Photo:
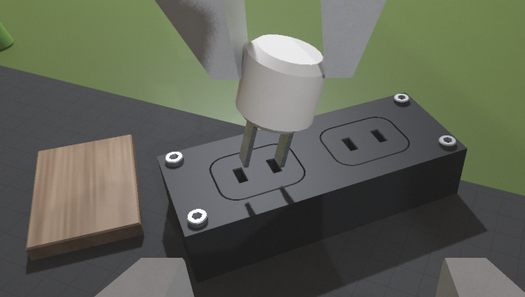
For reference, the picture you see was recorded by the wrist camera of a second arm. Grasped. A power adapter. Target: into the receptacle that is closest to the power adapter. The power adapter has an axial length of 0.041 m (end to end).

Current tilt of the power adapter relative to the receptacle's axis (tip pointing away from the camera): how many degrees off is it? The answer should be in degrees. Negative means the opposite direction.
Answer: -3
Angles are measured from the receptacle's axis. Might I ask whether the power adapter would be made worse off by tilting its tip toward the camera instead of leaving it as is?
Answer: Yes
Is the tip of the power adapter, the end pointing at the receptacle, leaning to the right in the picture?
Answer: No
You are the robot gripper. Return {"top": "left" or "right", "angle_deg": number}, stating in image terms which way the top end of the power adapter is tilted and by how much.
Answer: {"top": "right", "angle_deg": 16}
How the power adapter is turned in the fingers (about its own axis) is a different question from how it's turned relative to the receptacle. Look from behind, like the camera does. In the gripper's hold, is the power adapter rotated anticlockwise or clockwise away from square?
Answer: It's rotated anticlockwise by 25 degrees.
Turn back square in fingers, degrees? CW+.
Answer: +25°
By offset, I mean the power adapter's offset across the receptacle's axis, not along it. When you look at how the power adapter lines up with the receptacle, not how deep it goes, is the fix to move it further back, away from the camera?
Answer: Yes
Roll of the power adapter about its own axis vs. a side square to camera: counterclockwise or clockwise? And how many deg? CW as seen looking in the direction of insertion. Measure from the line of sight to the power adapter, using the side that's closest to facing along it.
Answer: 25° counterclockwise
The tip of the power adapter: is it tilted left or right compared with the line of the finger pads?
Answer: left
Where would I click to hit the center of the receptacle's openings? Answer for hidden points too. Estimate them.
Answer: [257, 170]
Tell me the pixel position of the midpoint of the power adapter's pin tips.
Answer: [261, 162]
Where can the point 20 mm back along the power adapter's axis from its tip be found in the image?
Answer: [274, 111]
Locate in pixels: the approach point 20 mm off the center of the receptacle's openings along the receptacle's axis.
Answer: [252, 124]
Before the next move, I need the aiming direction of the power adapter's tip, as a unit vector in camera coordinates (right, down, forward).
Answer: [-0.27, 0.79, 0.55]
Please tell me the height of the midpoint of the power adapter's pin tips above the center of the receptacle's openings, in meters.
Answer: 0.0091
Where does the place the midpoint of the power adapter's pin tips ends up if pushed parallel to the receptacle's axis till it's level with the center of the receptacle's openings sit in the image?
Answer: [263, 182]
